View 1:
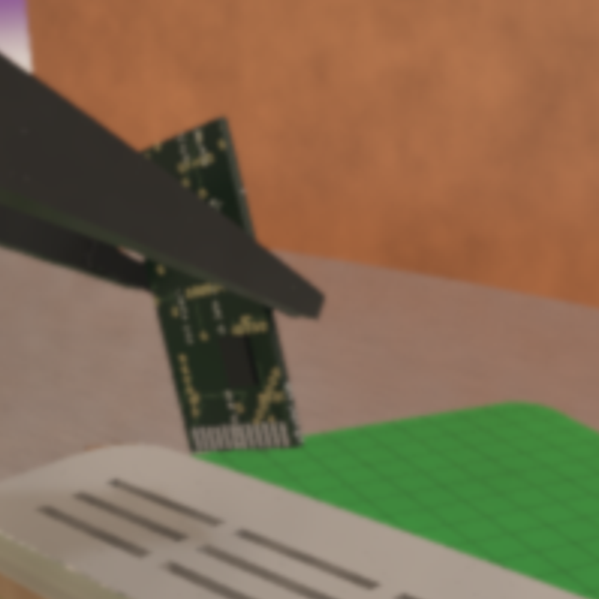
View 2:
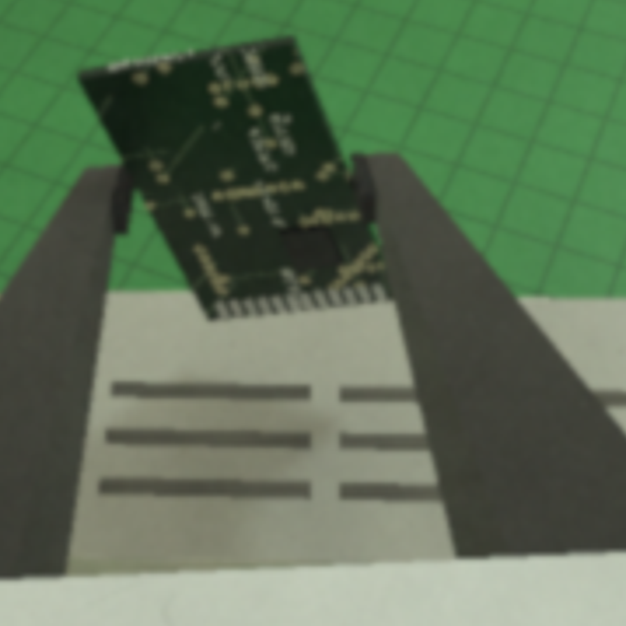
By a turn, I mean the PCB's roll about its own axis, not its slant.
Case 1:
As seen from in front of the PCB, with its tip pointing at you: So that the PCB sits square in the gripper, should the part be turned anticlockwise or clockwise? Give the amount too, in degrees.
Clockwise, 8°
